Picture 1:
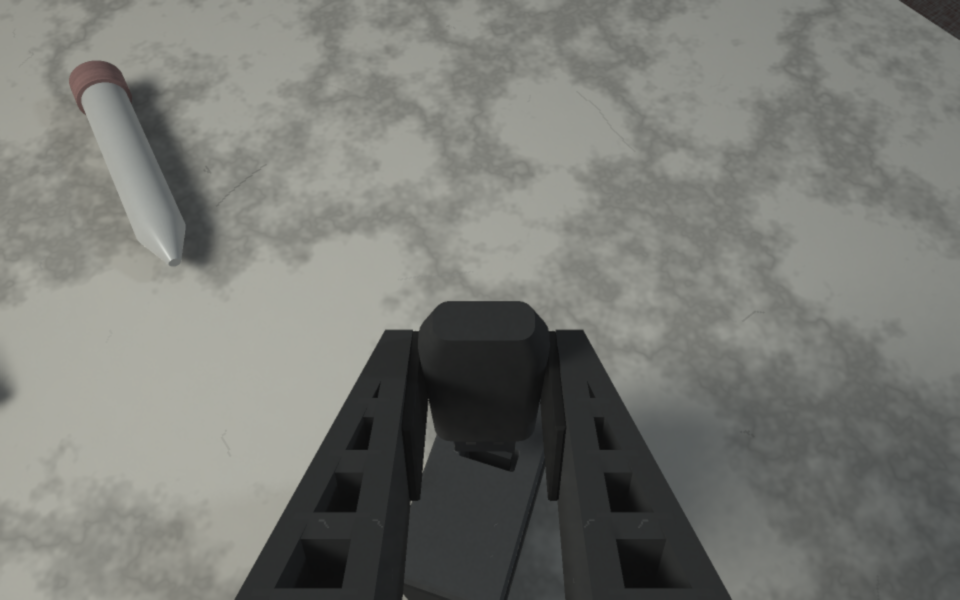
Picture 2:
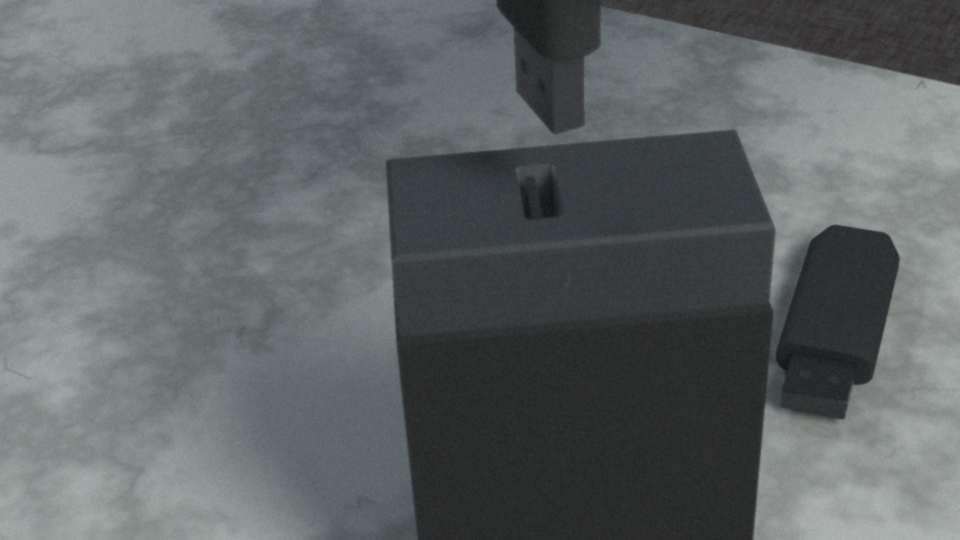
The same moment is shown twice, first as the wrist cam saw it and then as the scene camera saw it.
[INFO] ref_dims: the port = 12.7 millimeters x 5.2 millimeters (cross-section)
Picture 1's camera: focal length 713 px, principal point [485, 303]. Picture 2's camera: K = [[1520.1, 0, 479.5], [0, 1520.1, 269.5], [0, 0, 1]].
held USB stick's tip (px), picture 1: [484, 440]
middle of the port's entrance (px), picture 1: [489, 452]
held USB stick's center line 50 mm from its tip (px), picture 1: [483, 331]
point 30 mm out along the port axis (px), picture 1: [489, 404]
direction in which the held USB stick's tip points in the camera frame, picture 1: [0.00, 0.47, 0.88]
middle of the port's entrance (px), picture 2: [539, 190]
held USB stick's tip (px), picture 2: [549, 109]
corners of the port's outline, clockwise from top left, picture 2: [515, 166], [553, 163], [564, 216], [525, 219]
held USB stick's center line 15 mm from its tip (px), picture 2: [547, 5]
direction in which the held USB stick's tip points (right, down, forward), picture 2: [0.05, 0.79, 0.61]
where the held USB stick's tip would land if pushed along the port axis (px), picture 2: [551, 191]
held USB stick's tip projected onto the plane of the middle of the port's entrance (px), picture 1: [484, 458]

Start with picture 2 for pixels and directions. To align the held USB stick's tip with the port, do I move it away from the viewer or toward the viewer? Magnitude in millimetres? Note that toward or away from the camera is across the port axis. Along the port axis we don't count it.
away, 0.3 mm

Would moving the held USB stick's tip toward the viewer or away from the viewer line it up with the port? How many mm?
away, 0.3 mm

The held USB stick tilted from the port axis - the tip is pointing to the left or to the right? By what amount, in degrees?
0 degrees

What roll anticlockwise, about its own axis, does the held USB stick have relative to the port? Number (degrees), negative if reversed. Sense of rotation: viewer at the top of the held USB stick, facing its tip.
+18

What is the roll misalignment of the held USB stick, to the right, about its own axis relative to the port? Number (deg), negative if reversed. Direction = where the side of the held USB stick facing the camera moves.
+18

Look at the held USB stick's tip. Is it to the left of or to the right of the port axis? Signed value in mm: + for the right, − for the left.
+1.6

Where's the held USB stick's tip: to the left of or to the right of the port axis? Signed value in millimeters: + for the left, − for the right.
-1.6
